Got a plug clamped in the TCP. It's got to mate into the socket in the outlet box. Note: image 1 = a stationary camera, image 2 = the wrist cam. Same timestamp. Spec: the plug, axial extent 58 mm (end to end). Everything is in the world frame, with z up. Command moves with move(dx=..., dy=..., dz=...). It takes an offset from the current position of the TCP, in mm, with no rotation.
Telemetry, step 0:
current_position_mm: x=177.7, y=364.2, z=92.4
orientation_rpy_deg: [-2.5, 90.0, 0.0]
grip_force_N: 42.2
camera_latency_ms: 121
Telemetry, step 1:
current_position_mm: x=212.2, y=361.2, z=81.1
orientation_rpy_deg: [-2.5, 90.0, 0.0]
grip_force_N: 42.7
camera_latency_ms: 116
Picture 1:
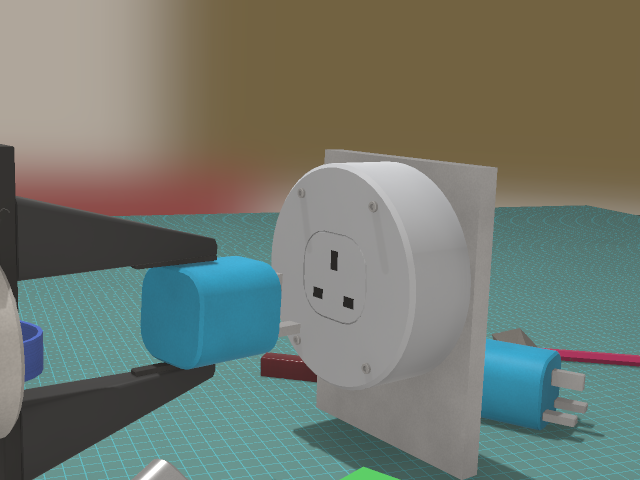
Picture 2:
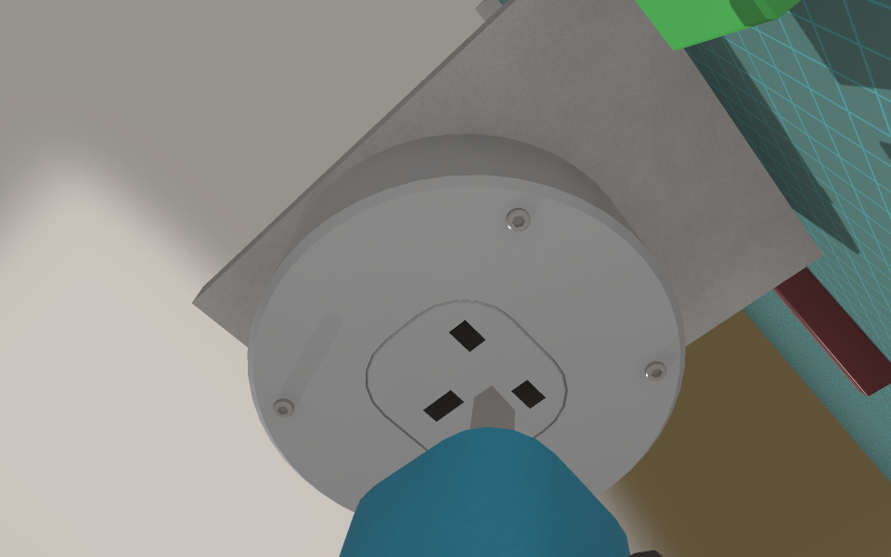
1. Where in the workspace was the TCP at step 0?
x=177.7, y=364.2, z=92.4
